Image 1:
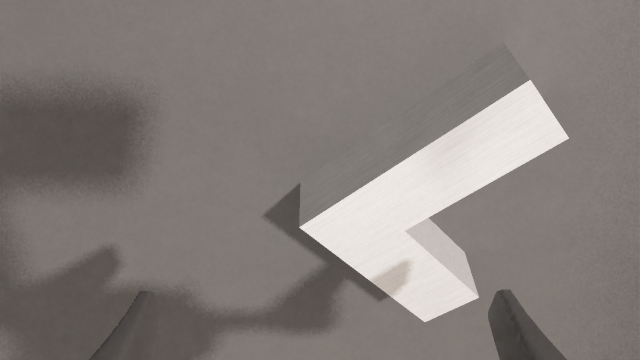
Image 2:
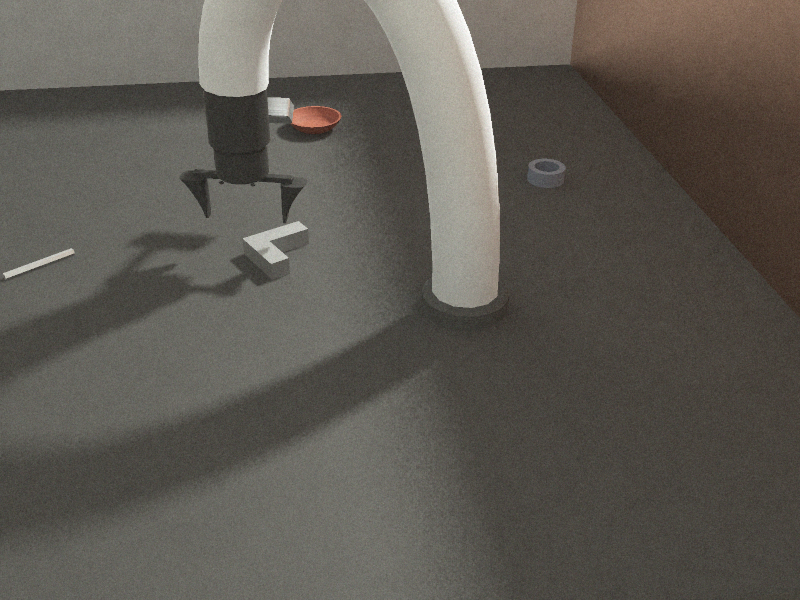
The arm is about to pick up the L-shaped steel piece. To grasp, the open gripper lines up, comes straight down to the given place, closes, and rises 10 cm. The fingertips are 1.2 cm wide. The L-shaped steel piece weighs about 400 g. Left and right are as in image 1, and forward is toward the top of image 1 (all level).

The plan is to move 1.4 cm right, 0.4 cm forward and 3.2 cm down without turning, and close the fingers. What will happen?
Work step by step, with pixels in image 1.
Open fingertips: (229, 205) and (511, 205)
Their height above the table: 1.5 cm
Way in: clear.
The fingers overlap it by 0.6 cm from their tips.
Width at the pads: 4.2 cm
Once gripped, the pads press on it about 20° from head-on.
Weight: about 400 g
Center of mass: (414, 203), 1.5 cm horizontally from the middle of where it's gripped
The pads can hold that.
Answer: It's held firmly, and lifts cleanly.
